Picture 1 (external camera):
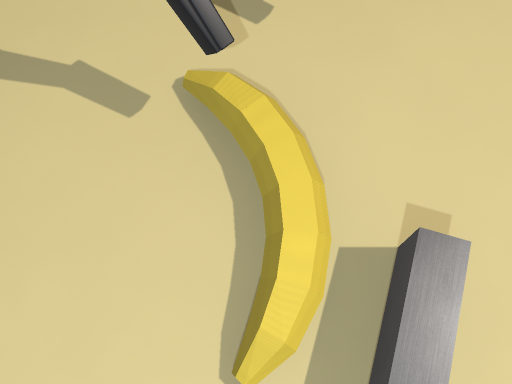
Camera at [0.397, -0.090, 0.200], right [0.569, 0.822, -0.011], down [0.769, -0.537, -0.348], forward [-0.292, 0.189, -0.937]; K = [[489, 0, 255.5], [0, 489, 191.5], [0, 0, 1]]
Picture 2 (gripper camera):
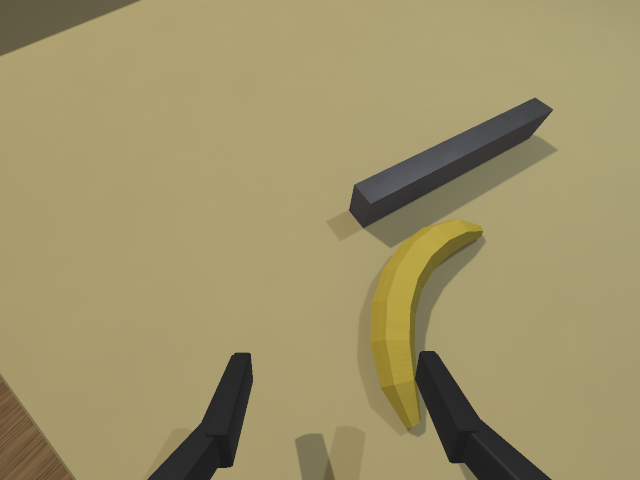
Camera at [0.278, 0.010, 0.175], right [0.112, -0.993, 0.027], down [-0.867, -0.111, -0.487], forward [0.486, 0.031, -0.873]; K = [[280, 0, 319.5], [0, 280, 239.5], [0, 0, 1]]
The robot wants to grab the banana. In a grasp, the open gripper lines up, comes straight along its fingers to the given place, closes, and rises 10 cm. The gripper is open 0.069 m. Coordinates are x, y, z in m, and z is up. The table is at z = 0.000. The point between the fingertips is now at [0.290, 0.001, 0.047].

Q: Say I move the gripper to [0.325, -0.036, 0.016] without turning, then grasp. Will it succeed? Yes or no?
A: Yes

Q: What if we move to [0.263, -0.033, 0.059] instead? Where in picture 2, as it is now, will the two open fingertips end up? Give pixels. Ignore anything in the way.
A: [329, 465] and [535, 461]

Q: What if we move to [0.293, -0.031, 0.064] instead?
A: [333, 364] and [518, 362]

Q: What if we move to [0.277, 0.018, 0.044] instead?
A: [205, 394] and [374, 392]

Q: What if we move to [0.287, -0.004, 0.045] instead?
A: [265, 374] and [428, 373]
